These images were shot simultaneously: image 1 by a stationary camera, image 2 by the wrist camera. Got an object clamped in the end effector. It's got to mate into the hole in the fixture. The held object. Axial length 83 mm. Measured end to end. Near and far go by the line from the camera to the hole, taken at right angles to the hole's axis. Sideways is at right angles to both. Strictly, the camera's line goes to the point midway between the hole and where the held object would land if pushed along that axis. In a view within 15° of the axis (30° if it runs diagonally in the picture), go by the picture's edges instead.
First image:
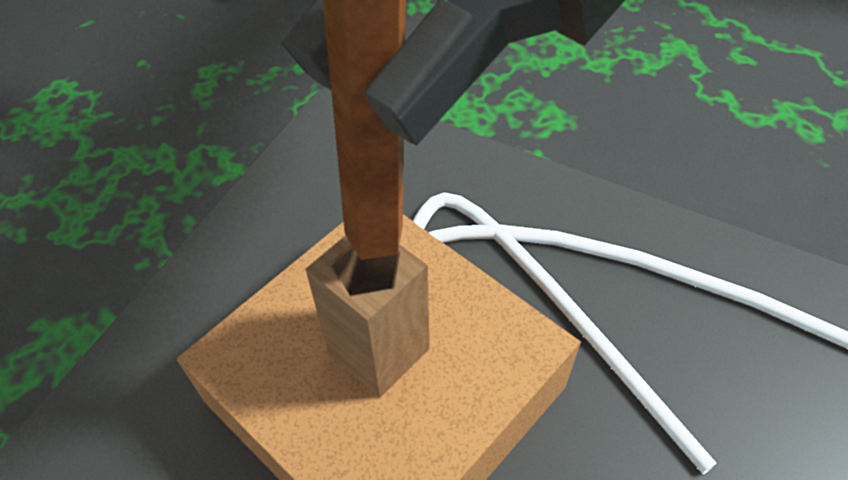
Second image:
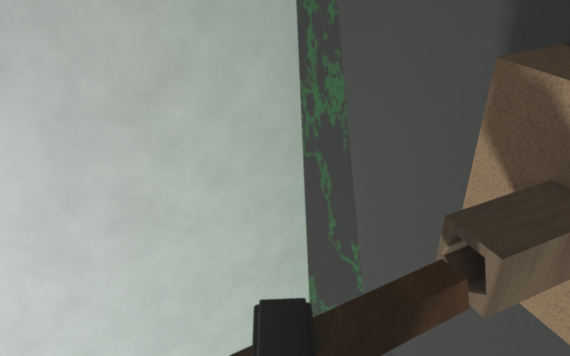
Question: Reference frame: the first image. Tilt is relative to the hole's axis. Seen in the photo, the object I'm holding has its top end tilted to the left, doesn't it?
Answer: No

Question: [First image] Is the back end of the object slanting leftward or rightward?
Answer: It slants rightward.

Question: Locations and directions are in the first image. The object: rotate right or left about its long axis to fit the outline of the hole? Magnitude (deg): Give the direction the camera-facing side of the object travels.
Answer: 0°

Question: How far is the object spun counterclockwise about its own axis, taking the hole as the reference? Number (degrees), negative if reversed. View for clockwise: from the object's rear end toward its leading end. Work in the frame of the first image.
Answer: 0

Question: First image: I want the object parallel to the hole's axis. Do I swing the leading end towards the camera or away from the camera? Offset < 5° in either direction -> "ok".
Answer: ok

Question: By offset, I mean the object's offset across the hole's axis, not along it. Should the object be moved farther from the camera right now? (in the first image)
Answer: No
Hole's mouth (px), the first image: [366, 267]
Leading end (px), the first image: [375, 236]
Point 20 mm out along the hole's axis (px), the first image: [360, 223]
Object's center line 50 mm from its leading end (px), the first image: [370, 94]
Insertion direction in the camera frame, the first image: [0.02, 0.58, 0.81]
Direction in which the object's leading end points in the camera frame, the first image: [-0.02, 0.61, 0.79]
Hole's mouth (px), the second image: [464, 266]
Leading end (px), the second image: [450, 284]
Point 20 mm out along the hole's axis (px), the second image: [414, 285]
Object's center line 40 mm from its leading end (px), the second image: [342, 337]
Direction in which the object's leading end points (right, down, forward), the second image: [0.89, -0.27, 0.37]
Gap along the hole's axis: 10 mm
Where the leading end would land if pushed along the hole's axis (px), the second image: [474, 275]
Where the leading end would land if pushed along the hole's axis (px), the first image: [377, 257]
